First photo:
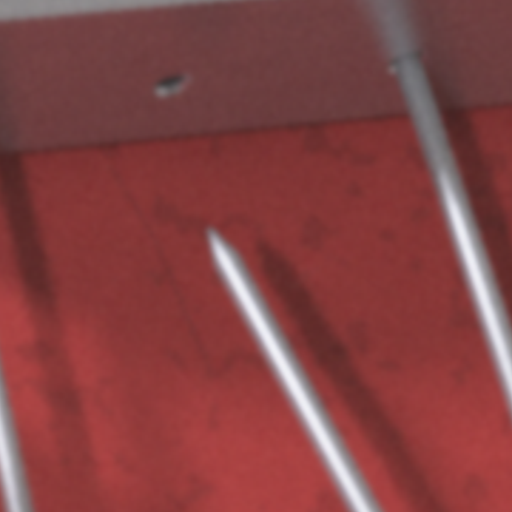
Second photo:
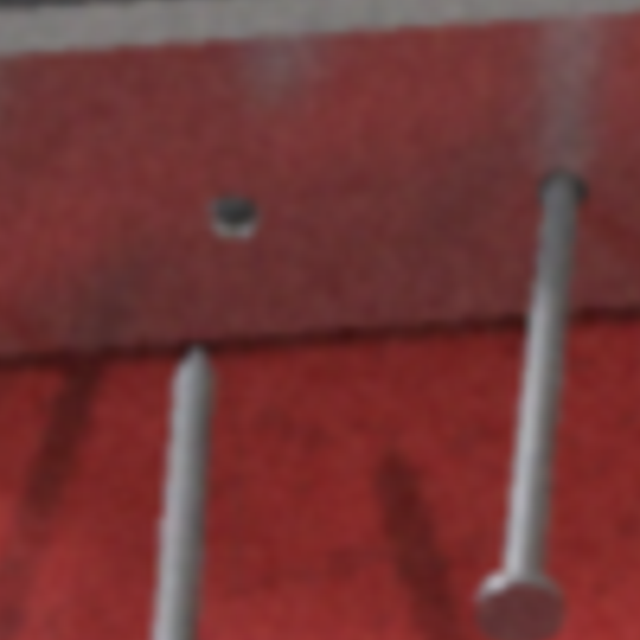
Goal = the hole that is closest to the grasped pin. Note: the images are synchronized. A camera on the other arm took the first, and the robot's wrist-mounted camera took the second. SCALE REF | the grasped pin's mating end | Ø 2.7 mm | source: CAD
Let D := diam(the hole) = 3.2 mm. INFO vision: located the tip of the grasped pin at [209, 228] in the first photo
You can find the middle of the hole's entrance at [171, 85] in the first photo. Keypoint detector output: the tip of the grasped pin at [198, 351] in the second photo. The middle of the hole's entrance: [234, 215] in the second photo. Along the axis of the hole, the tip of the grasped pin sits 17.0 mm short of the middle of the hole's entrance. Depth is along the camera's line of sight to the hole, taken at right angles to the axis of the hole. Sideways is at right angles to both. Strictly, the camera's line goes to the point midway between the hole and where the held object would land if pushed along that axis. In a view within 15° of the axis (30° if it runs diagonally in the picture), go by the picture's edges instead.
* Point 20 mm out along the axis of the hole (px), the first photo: [218, 252]
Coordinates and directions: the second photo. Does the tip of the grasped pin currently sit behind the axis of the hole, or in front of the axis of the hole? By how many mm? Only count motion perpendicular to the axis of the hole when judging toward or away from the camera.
0.6 mm behind
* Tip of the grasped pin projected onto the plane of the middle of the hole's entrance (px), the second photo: [235, 222]
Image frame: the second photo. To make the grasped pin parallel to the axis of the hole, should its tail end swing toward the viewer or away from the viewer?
Away
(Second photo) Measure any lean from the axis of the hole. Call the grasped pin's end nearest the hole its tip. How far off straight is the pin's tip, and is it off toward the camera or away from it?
11°, away from the camera
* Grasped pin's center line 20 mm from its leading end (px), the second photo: [187, 491]
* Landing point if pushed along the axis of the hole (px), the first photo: [170, 88]
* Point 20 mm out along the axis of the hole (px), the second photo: [189, 369]
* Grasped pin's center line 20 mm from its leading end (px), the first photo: [298, 389]
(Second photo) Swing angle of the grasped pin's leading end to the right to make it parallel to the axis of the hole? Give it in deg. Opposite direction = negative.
5
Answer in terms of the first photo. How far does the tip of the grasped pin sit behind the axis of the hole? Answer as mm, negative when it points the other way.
0.6
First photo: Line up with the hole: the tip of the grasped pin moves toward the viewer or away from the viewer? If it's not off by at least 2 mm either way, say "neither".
neither
